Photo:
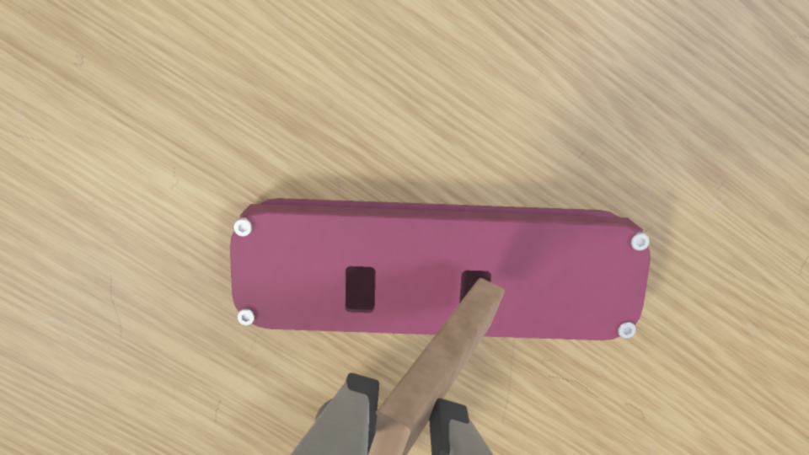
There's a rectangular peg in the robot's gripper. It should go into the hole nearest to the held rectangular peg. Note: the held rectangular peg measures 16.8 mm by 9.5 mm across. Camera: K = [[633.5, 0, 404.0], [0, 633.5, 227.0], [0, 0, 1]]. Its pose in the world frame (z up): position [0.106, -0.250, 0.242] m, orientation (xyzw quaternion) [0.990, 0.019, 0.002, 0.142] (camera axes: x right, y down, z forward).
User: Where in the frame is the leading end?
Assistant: [484, 303]
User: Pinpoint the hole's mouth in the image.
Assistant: [475, 293]
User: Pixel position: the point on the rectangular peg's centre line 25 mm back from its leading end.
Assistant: [458, 340]
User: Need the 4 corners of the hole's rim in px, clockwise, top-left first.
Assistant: [461, 269], [492, 271], [488, 317], [458, 316]
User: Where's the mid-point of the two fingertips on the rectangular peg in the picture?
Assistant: [404, 400]
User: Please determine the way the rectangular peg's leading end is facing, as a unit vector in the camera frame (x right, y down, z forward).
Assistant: [0.42, -0.35, 0.83]
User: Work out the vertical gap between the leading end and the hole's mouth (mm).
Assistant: 22.3 mm
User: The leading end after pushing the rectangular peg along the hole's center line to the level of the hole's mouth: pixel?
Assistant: [477, 279]
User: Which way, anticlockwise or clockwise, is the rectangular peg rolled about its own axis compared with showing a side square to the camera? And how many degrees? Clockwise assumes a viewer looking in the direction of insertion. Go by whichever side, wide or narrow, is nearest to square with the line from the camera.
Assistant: anticlockwise, 11.0°
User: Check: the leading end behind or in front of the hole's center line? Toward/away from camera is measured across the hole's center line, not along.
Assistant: in front
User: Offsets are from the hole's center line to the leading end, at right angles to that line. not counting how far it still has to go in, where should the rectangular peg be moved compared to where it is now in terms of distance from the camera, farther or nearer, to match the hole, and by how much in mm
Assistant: farther, 5.4 mm
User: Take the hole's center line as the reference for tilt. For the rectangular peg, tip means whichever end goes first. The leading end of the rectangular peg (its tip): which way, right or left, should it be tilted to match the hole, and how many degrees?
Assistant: Left, 25.7°
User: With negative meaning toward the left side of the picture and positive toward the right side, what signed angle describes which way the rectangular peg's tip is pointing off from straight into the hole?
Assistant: +25.7°
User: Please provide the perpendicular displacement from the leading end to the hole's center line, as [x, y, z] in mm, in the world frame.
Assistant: [-0.3, -5.8, 0.0]
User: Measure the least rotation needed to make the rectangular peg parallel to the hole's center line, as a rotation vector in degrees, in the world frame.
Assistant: [-7, 25, 0]
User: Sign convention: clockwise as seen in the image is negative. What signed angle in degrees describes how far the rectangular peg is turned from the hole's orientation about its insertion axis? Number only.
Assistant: -15.6
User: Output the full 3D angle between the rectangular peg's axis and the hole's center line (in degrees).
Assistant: 25.8°
